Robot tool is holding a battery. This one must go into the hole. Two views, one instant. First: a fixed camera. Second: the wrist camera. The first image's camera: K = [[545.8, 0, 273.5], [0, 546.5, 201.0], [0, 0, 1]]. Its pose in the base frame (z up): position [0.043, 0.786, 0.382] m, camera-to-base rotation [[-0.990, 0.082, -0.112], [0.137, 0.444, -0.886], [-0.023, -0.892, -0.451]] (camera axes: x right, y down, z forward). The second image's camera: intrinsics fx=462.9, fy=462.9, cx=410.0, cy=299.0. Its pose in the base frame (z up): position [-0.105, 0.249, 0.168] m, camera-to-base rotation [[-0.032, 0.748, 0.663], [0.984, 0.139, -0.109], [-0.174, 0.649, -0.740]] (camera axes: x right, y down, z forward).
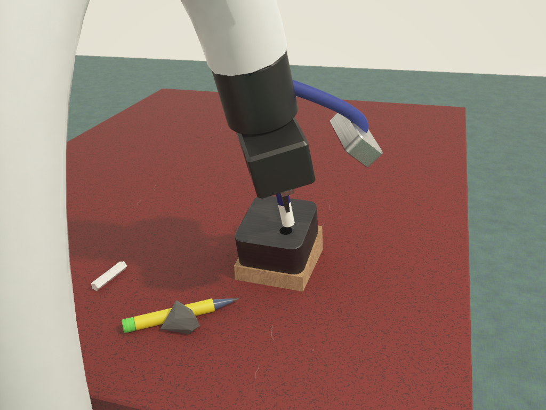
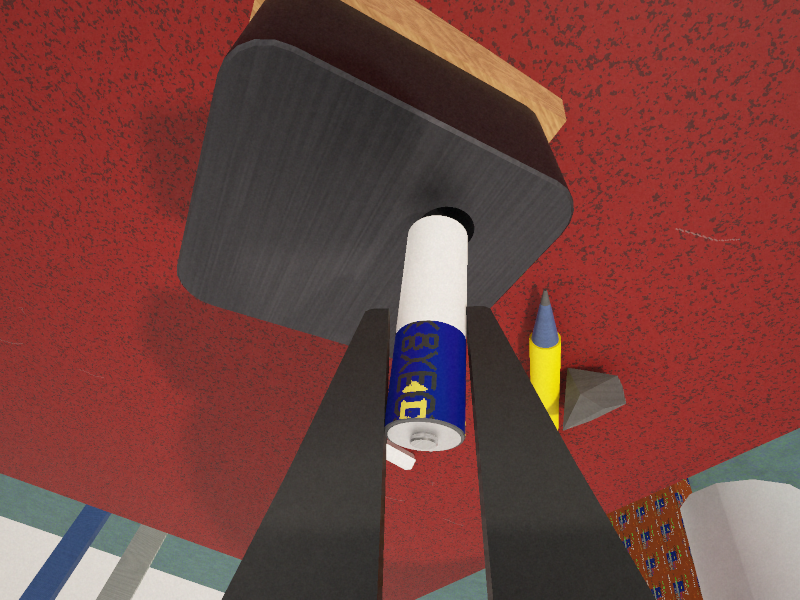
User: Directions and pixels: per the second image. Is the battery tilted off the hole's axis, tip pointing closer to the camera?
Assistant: Yes
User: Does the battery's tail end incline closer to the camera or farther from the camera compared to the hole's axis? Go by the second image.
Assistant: Farther
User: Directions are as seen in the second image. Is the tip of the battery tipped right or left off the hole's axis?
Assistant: Right
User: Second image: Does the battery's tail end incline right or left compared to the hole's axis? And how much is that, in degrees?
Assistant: Left, 6 degrees
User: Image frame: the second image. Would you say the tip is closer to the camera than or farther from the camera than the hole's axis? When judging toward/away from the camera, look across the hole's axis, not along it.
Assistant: Closer
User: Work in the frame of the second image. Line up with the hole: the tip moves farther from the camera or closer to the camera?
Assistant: Farther
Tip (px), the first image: x=288, y=223
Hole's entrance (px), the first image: x=285, y=230
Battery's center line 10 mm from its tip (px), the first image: x=287, y=216
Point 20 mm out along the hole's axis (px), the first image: x=284, y=217
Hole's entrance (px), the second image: x=445, y=230
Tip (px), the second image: x=437, y=237
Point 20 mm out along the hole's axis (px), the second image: x=450, y=285
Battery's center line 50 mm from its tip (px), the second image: x=424, y=437
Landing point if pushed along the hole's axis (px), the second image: x=436, y=217
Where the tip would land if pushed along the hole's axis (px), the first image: x=289, y=228
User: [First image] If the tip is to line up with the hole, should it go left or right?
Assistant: Left
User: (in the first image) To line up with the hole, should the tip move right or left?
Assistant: Left
